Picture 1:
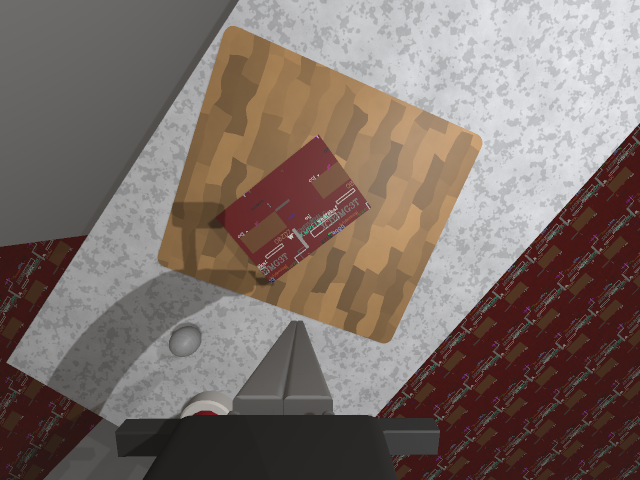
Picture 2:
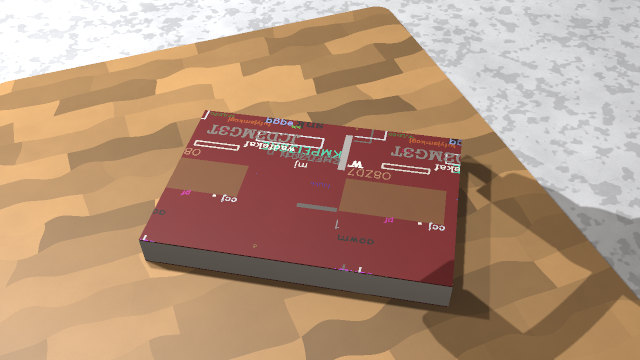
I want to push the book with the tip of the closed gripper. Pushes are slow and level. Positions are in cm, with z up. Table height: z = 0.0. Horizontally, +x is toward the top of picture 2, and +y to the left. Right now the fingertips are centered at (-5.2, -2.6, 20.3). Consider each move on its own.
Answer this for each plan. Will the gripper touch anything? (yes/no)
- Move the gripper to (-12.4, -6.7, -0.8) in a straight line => yes
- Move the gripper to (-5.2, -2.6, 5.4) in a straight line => no
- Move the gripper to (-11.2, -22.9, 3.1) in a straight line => yes
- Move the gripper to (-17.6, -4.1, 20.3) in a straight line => no
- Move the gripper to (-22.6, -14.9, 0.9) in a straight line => no
